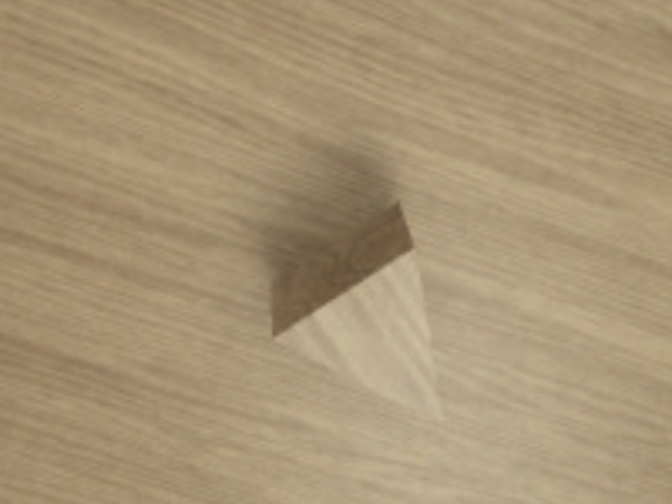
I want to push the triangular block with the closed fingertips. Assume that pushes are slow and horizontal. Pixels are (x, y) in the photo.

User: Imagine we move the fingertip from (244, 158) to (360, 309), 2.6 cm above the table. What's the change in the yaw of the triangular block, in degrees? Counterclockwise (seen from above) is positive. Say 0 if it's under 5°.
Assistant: 0

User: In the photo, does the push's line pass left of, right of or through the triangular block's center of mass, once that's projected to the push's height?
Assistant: Through it

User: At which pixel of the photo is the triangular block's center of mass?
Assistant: (371, 311)

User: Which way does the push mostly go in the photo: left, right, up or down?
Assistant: down
